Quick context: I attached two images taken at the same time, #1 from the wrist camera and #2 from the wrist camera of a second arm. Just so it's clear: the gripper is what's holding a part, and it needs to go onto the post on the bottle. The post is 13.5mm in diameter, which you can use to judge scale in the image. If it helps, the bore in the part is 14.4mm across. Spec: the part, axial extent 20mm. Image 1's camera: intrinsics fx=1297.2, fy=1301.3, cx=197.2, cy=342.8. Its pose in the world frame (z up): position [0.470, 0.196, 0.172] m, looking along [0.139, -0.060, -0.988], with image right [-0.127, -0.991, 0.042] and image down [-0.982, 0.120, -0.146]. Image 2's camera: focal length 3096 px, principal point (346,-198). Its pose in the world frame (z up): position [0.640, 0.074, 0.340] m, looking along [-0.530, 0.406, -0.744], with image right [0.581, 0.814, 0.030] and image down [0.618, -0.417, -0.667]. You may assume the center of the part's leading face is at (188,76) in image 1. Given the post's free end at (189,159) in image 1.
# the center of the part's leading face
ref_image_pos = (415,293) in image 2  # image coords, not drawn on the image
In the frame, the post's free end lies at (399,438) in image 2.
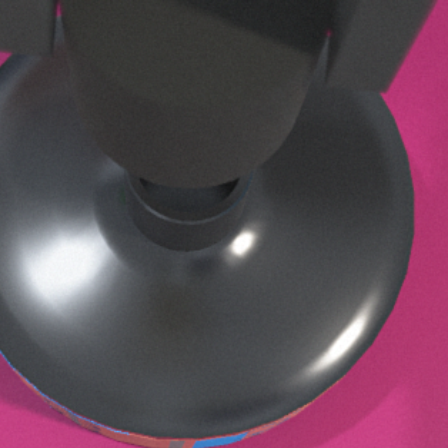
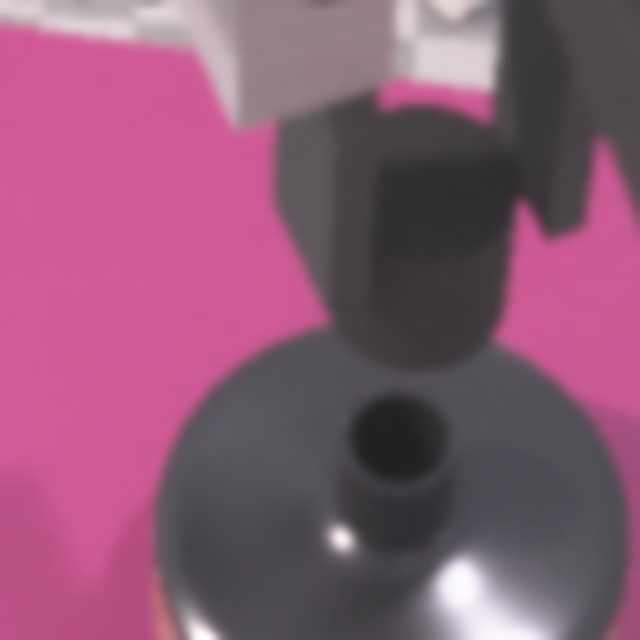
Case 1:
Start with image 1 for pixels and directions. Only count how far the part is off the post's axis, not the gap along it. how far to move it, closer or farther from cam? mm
farther, 0.9 mm
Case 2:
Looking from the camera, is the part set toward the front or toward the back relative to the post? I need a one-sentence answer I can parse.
It is set toward the front.
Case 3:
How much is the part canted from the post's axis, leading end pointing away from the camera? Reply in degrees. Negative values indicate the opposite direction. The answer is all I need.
0.0
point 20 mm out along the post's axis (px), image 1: (197,94)
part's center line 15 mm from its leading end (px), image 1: (195,1)
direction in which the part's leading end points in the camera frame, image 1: [-0.04, 0.15, 0.99]
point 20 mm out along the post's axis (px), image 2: (407,339)
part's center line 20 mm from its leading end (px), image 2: (424,181)
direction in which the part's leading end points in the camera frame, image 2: [-0.03, 0.67, 0.74]
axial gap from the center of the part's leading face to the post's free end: 26.8 mm
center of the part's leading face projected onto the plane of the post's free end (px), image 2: (403,428)
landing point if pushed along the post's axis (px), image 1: (179,167)
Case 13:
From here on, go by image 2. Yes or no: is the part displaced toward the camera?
No
